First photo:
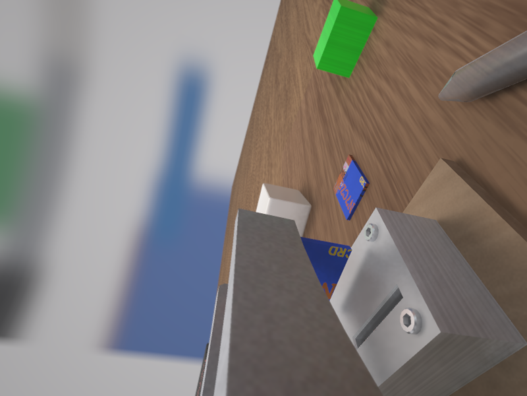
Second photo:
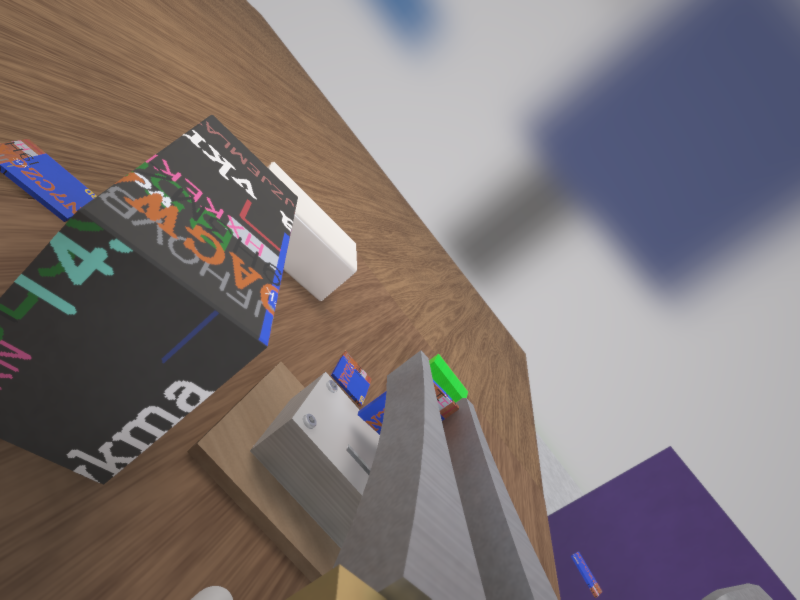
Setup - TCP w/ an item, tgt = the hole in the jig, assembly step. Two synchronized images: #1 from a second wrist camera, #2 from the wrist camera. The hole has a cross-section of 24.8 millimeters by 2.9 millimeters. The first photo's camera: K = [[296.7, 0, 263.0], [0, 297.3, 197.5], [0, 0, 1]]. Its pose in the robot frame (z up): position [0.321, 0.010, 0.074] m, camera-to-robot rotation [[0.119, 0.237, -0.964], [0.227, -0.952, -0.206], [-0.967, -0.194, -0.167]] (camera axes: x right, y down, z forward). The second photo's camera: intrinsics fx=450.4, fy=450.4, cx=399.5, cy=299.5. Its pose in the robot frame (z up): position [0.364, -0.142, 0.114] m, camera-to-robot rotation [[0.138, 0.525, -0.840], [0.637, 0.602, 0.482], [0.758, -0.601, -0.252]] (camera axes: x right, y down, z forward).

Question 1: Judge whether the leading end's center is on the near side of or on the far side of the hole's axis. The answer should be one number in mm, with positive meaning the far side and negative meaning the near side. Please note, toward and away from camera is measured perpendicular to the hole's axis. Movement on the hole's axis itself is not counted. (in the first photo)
14
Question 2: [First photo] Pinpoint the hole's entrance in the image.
(374, 319)
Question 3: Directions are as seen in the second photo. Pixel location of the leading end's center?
(377, 431)
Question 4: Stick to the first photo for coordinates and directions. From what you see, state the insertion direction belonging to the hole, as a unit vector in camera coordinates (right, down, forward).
[0.97, 0.19, 0.17]
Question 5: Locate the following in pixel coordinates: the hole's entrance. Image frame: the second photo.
(370, 472)
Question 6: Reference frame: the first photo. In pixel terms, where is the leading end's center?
(337, 278)
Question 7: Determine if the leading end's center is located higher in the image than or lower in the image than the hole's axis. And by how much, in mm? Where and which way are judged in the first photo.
10 mm higher
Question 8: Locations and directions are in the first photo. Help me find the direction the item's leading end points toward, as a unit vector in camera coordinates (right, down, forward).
[0.97, 0.20, 0.17]
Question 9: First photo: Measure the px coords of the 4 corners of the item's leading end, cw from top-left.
(350, 246), (352, 249), (326, 309), (324, 304)
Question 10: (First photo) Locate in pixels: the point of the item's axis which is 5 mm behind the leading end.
(323, 276)
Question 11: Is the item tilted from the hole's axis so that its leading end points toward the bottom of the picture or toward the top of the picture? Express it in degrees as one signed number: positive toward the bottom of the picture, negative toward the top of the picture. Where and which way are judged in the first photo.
0
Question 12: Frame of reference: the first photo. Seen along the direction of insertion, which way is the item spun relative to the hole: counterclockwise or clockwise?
It's spun counterclockwise.
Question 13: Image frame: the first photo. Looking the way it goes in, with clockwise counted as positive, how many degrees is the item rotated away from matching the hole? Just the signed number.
-12
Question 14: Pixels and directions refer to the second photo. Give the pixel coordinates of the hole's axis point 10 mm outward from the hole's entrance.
(390, 458)
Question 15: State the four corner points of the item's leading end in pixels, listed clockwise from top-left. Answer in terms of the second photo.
(357, 411), (397, 447), (397, 451), (357, 415)
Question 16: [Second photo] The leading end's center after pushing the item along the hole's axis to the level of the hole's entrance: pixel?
(369, 437)
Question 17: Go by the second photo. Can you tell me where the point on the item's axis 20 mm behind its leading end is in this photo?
(416, 404)
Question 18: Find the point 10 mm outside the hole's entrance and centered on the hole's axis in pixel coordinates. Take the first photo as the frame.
(340, 315)
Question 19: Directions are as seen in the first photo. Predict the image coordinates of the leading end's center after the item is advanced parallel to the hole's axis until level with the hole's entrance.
(350, 281)
